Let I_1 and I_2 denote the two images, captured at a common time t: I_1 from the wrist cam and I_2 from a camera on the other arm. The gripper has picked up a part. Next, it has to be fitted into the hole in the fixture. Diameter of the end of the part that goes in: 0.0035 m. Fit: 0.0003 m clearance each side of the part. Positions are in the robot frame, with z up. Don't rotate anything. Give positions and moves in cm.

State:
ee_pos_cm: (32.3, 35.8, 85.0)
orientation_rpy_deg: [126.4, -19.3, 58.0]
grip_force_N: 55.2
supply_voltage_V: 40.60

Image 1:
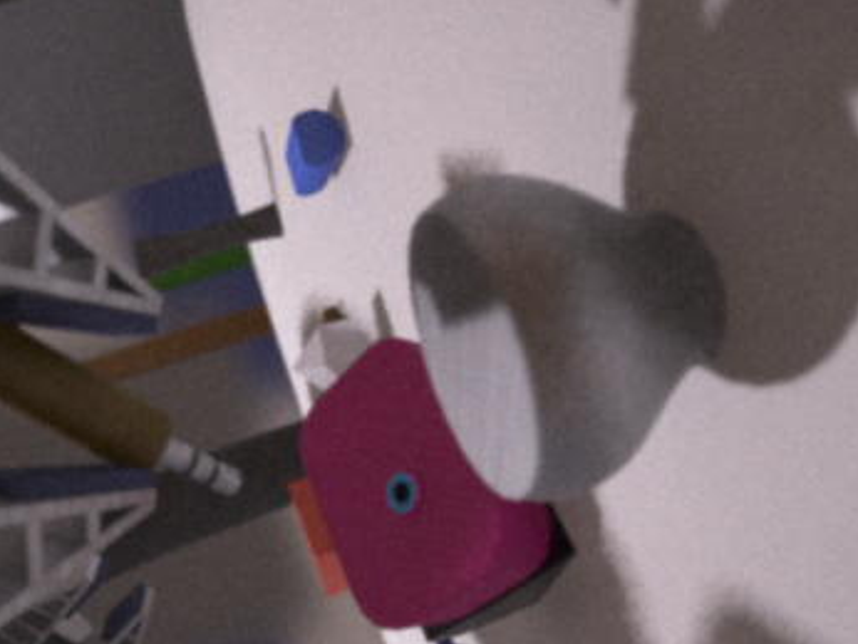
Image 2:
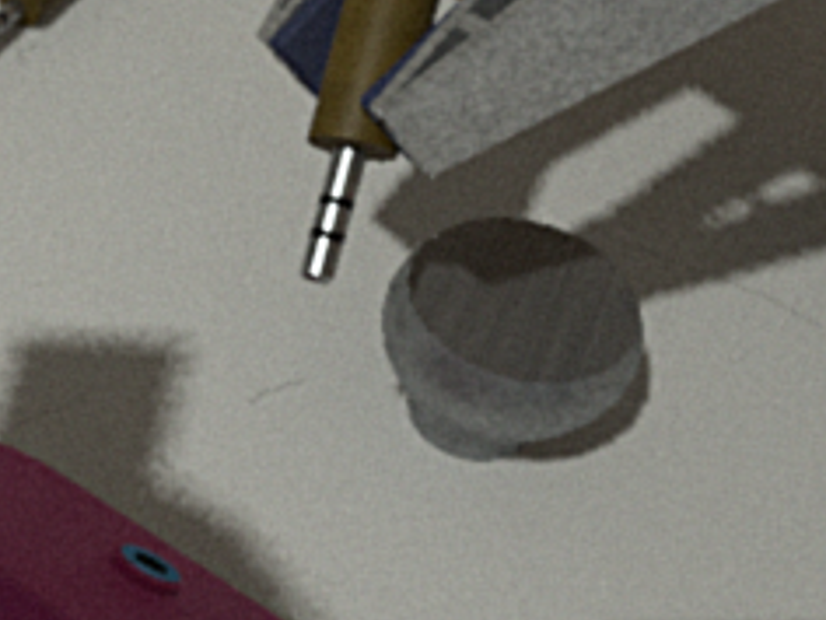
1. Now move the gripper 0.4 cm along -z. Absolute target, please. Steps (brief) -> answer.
Now at (32.3, 35.8, 85.0)
Move by (0.0, 0.0, -0.4)
x: 32.3 + 0.0 = 32.3
y: 35.8 + 0.0 = 35.8
z: 85.0 - 0.4 = 84.6
So: (32.3, 35.8, 84.6)
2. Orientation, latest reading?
[126.4, -19.3, 58.0]
